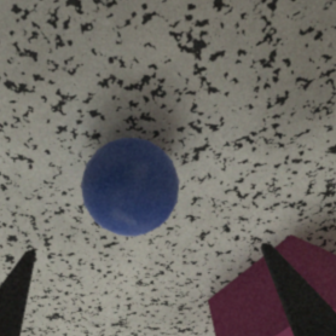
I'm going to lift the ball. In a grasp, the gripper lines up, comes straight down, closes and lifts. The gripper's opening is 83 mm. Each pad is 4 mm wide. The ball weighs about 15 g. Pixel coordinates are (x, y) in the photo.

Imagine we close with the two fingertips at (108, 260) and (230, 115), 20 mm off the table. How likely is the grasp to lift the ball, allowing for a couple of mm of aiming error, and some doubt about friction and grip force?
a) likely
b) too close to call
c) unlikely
b
